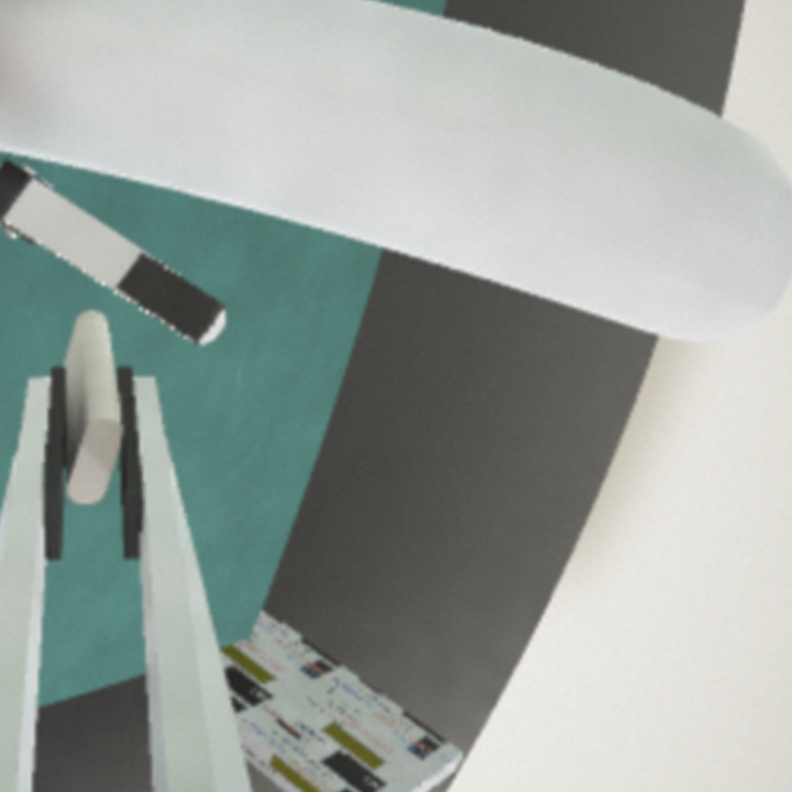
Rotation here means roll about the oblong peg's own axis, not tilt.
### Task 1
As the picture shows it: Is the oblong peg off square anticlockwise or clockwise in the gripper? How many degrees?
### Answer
15.6 deg clockwise
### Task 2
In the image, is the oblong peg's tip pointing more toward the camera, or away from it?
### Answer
away
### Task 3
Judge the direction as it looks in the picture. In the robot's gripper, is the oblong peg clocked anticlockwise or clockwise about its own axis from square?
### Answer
clockwise
